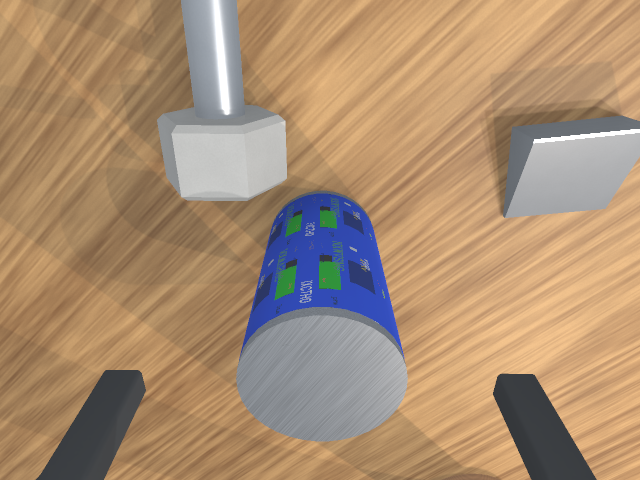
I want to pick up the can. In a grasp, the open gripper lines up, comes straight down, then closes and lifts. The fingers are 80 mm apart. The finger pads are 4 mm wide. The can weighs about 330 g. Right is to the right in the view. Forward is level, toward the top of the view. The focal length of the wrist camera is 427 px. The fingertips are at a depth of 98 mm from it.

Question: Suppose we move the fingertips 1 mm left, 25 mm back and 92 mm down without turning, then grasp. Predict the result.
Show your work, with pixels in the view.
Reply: Open fingertips: [228, 265] and [407, 267]
Their height above the table: 79 mm
Way in: clear.
The fingers overlap it by 43 mm from their tips.
They meet a corner or a slope.
That's too steep for friction to hold.
Answer: It slips out as the fingers close.
